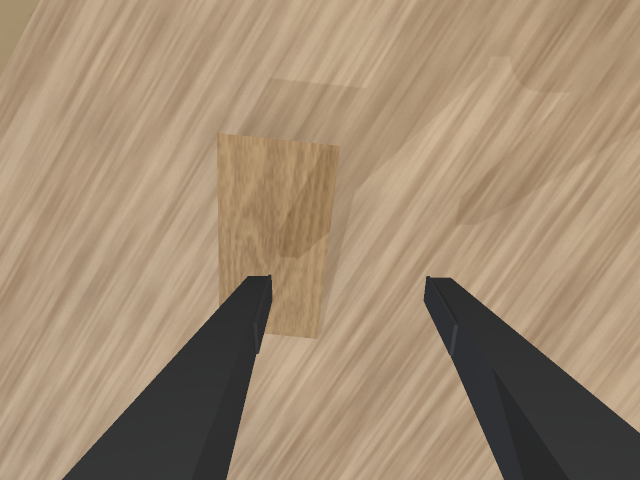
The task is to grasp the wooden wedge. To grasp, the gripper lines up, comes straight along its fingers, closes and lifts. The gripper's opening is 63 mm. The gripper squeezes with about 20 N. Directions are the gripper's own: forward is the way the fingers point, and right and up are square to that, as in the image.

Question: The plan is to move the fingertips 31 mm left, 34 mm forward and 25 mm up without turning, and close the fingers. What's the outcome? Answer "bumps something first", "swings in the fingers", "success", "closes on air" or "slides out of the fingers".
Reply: success
